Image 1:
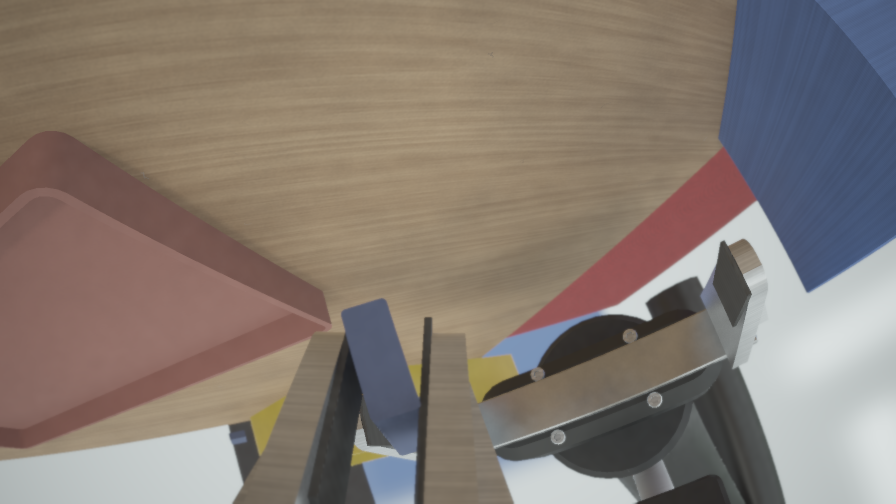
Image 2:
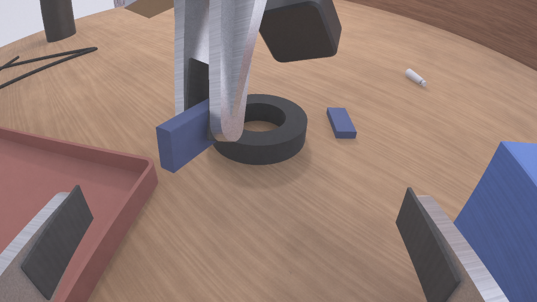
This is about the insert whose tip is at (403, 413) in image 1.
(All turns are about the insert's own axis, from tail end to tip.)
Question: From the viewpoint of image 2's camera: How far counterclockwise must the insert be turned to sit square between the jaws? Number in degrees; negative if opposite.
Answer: 19
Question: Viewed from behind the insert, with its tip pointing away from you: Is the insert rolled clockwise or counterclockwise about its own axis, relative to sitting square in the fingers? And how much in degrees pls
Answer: Counterclockwise, 19°
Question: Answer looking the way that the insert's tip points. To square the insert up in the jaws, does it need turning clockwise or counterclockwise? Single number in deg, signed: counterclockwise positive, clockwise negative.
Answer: -19
